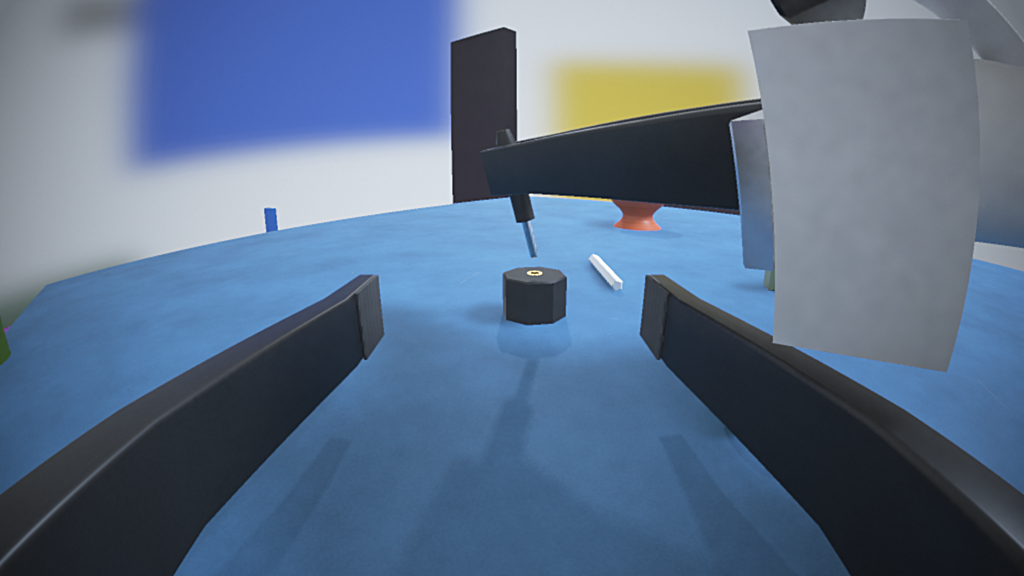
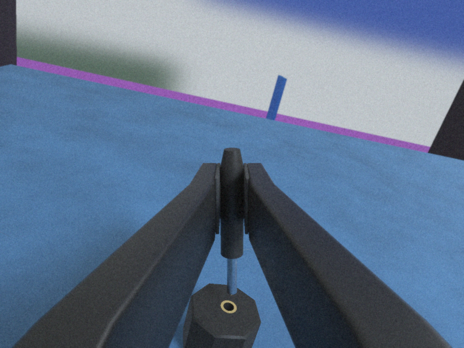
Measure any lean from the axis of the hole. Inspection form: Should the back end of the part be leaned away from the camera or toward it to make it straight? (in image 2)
The back end should be leaned 3° toward the camera.

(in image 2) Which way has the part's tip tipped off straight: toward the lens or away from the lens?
Toward the lens, by 3°.

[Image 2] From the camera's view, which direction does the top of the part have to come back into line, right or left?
Right
